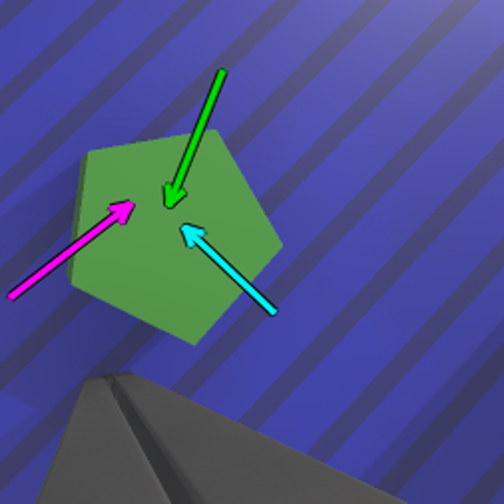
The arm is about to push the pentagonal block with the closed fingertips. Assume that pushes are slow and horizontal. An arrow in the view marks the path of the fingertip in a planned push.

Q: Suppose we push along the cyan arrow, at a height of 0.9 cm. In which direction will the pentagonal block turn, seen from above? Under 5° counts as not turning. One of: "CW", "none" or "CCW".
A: CCW
